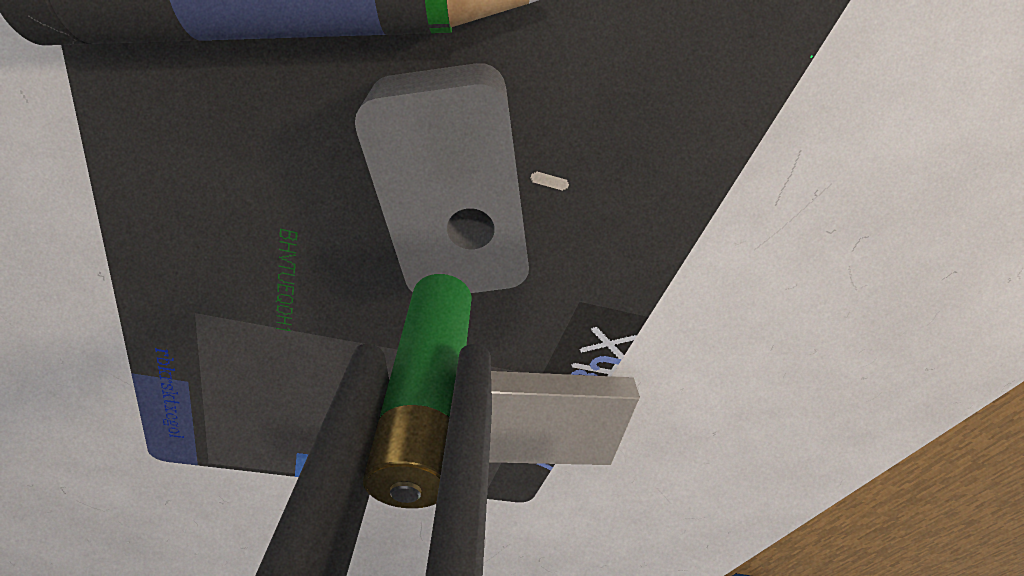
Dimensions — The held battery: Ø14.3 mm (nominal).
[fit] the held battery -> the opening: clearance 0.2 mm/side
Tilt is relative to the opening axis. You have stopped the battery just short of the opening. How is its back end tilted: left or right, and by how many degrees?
Left, 3°
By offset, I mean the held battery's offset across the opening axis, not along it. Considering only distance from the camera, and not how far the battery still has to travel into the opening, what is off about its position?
It is too close to the camera
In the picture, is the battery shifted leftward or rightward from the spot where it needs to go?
It's shifted leftward.
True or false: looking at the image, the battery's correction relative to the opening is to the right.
True
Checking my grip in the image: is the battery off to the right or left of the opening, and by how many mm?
Left, 6.4 mm
